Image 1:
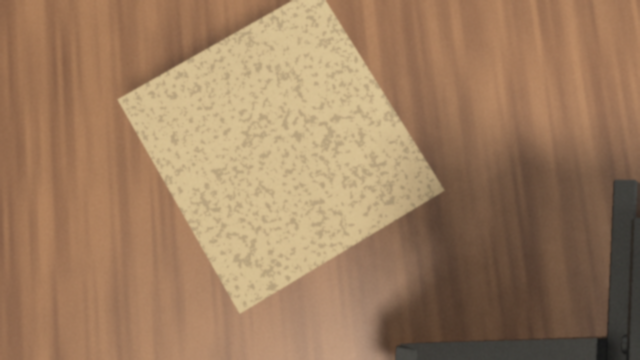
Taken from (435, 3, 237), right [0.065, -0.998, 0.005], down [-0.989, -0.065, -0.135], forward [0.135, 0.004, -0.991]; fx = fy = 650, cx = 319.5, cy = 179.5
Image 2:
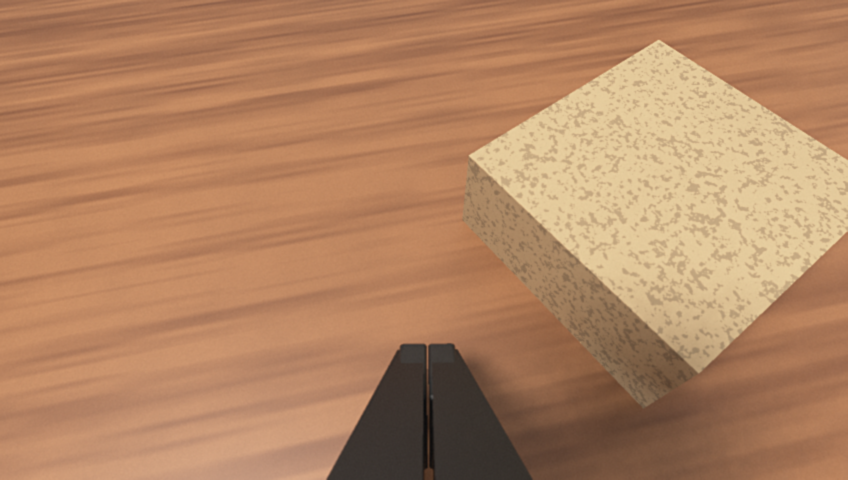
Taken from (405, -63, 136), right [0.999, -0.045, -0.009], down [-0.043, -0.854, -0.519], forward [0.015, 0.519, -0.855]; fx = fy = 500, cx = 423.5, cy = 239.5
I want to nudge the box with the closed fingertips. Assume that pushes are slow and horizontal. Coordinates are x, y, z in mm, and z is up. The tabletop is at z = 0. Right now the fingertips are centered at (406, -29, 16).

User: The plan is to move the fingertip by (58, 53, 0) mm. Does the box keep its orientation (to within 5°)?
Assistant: No
